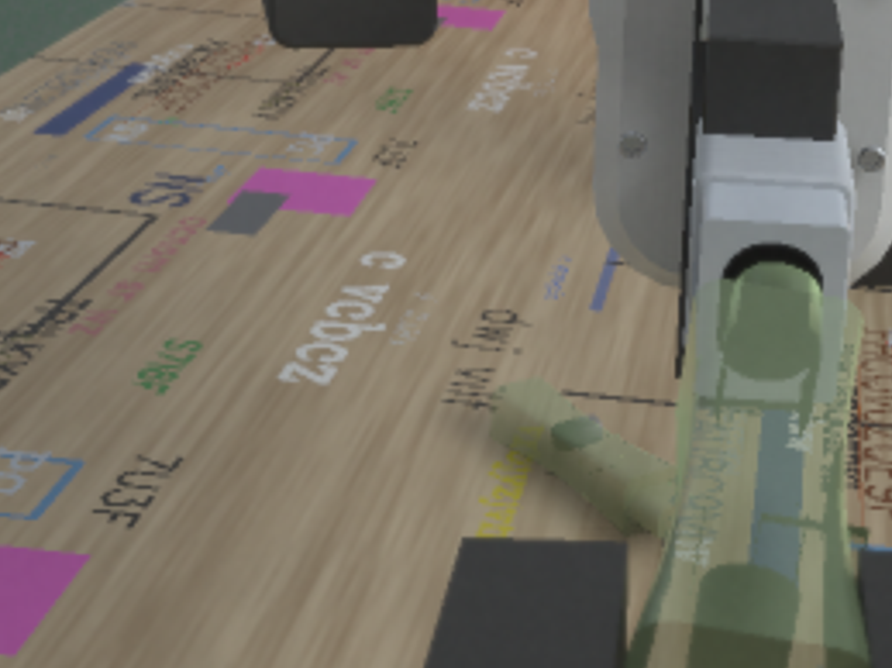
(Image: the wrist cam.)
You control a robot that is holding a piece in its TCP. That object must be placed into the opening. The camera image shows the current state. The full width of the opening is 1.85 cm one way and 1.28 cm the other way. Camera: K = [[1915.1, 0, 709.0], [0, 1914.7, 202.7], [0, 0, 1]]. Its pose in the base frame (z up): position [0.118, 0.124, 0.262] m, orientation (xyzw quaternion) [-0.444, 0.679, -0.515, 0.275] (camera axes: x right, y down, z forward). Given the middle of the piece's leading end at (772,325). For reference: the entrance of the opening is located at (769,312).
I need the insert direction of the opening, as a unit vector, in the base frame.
[0.88, -0.47, 0.02]
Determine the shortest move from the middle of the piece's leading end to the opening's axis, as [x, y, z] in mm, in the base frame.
[-0.1, -0.3, -4.1]
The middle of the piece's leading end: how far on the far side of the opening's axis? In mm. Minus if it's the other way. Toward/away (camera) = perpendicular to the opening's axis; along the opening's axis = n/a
-4.1
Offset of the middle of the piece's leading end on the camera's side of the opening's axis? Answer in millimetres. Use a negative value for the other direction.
+4.1
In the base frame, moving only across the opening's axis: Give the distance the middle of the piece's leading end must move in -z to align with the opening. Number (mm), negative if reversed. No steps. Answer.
+4.1
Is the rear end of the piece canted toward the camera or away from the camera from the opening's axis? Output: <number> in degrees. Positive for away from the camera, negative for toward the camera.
0
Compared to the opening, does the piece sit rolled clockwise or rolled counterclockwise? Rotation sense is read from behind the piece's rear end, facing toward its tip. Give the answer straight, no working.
Clockwise
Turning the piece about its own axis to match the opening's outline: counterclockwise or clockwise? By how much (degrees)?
5° counterclockwise
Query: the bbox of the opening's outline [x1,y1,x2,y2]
[717, 243, 823, 380]
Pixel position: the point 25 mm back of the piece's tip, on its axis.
(764,419)
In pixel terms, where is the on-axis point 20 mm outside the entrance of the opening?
(772,380)
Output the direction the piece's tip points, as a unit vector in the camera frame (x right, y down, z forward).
[0.06, -0.33, 0.94]
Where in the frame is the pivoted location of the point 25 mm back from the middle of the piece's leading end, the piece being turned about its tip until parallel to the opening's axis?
(775,420)
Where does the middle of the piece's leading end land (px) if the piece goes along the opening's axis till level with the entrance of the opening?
(770,281)
